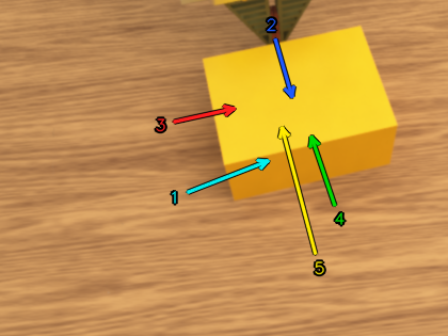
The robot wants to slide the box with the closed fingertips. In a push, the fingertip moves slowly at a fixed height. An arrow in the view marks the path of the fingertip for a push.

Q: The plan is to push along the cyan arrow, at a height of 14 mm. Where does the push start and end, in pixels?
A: From (188, 192) to (267, 161)

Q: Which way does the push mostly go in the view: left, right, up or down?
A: right

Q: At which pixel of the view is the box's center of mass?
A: (298, 112)

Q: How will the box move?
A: It slides, and turns counterclockwise by about 15° (seen from above).
